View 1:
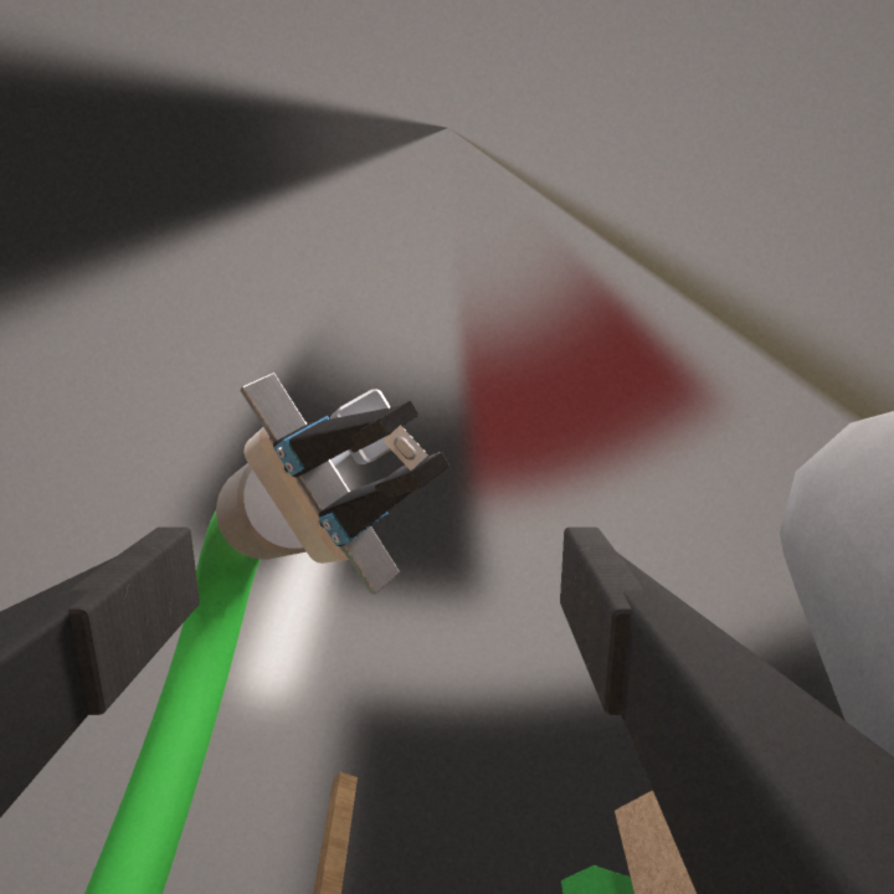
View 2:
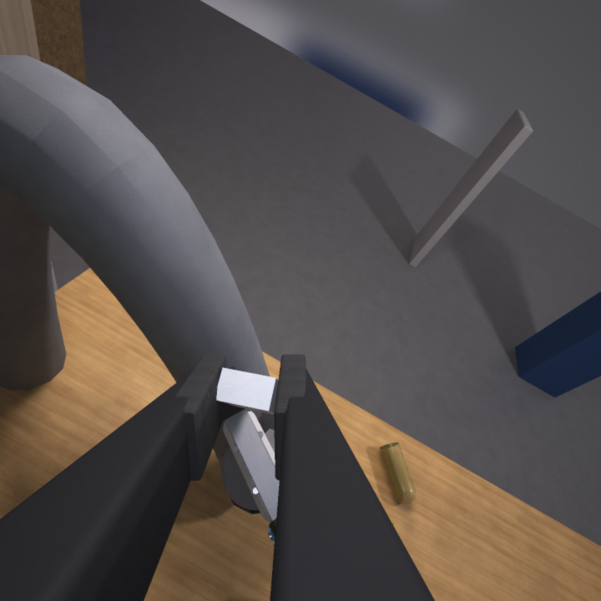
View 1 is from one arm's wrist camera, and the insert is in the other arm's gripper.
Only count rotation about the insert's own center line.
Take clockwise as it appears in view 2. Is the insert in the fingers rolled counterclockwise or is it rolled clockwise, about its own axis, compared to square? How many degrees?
Clockwise, 11 degrees
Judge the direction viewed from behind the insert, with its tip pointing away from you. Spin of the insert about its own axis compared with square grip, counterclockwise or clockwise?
Clockwise
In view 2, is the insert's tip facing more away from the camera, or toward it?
Away
